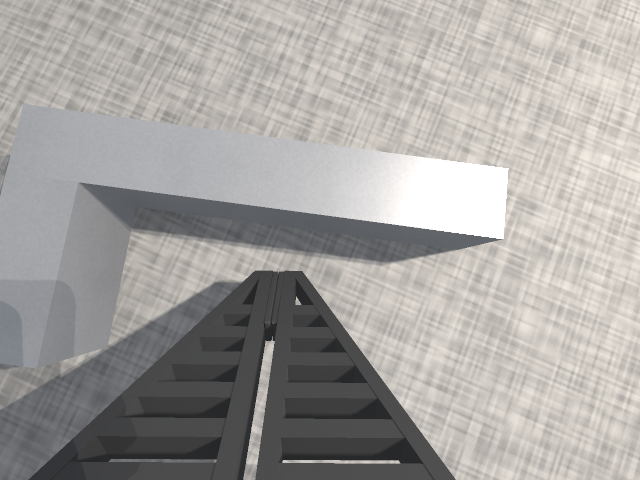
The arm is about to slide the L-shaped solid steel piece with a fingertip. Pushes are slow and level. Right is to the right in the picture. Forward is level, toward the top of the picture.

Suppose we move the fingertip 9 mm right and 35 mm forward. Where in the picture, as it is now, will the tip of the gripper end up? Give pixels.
(314, 156)

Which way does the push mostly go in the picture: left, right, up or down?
up

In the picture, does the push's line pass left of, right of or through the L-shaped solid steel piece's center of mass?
Right of it

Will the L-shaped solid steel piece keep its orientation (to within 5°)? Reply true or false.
false

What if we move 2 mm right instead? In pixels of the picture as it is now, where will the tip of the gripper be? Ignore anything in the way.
(286, 279)

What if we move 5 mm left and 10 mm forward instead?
(261, 244)

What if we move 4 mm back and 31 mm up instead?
(261, 300)
